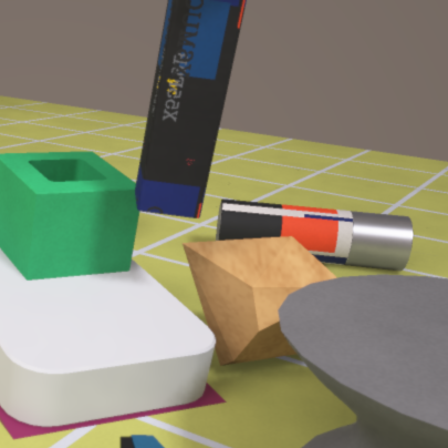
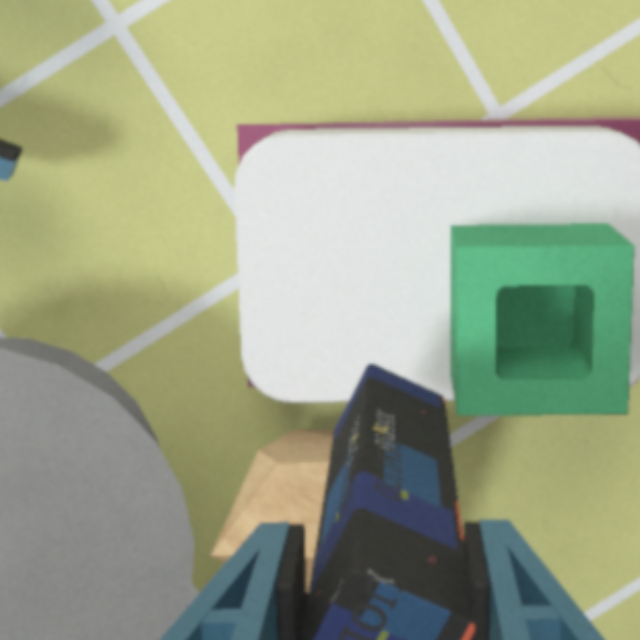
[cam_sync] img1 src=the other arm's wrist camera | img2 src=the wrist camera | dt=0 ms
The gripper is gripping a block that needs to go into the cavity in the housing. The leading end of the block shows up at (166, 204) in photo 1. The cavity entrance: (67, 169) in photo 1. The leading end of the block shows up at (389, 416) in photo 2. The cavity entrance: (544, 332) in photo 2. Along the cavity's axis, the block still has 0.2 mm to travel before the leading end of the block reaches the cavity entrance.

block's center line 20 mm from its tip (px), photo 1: (181, 127)
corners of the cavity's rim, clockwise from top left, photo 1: (26, 160), (81, 158), (109, 179), (50, 182)
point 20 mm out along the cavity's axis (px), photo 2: (560, 365)
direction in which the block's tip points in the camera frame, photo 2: [0.00, -0.23, 0.97]
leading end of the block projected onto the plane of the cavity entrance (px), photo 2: (389, 415)
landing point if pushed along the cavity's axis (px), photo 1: (166, 204)

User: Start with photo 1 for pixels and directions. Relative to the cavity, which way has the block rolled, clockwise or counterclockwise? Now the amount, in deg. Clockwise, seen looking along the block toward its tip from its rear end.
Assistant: 26° clockwise

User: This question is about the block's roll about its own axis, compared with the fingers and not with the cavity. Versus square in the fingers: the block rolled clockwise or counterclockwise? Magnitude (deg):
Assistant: 26° clockwise

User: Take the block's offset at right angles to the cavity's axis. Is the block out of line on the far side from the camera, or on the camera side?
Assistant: On the camera side, 16 mm.

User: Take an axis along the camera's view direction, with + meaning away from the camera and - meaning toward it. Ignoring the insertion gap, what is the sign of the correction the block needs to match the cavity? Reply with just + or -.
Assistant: +
